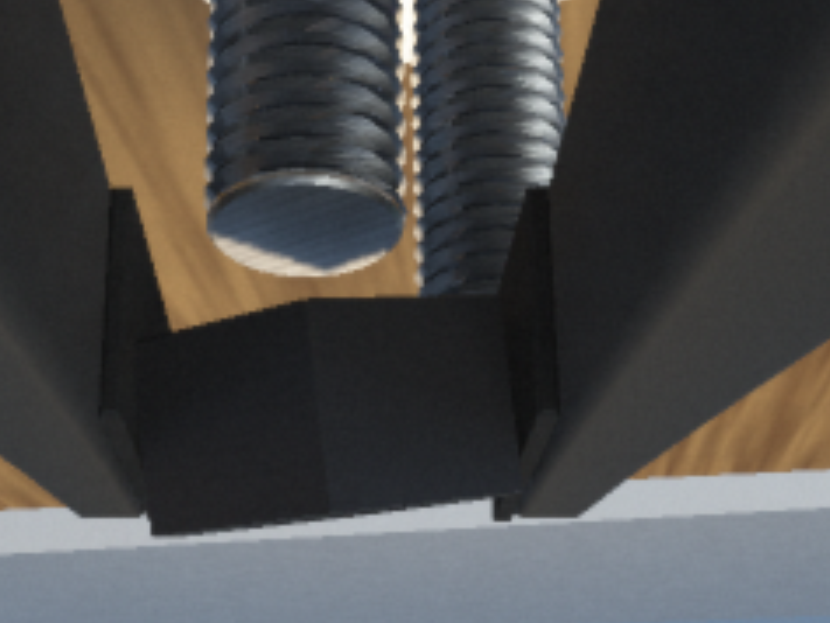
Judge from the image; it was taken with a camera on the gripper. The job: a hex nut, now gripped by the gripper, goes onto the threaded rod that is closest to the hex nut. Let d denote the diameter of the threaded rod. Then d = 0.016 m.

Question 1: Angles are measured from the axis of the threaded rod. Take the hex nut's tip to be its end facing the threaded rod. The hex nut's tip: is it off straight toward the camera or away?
Toward, by 15°.
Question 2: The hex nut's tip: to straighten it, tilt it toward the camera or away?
Away, by 15°.
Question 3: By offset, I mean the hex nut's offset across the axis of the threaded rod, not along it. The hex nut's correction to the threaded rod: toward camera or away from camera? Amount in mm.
Away from camera, 2 mm.
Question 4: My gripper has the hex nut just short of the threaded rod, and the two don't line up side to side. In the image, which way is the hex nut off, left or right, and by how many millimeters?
Right, 1 mm
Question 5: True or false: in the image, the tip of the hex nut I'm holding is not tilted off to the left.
False
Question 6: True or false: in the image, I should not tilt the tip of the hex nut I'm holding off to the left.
True
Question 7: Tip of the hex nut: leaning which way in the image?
Left
